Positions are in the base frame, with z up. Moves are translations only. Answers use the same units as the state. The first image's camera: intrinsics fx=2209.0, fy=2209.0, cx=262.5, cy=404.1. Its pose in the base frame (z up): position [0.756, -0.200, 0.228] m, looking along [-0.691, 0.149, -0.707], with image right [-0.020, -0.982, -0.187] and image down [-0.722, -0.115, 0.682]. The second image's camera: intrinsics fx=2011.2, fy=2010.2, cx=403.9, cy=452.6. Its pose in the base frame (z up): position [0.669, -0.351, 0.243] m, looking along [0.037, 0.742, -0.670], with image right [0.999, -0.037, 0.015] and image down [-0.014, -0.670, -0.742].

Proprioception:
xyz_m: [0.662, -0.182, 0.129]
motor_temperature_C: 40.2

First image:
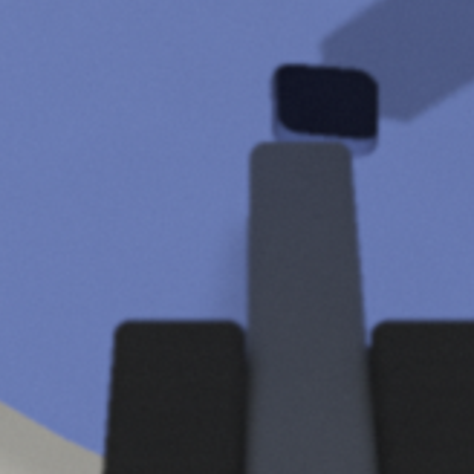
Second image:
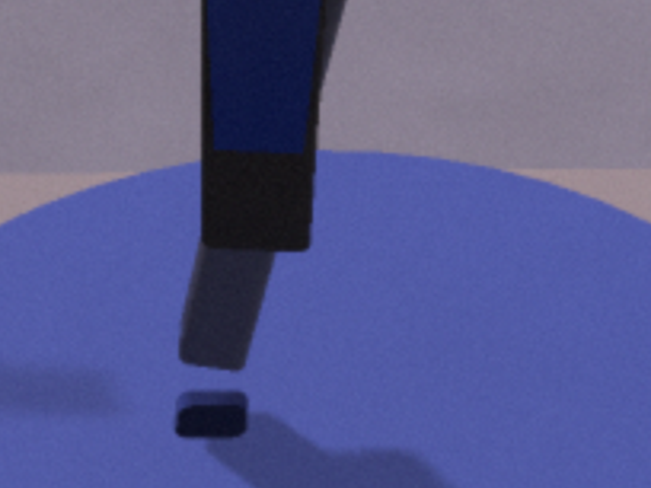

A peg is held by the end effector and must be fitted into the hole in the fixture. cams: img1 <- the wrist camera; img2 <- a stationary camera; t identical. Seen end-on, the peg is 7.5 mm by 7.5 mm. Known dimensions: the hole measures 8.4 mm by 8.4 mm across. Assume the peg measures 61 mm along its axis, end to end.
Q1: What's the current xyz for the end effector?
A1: [0.662, -0.182, 0.129]
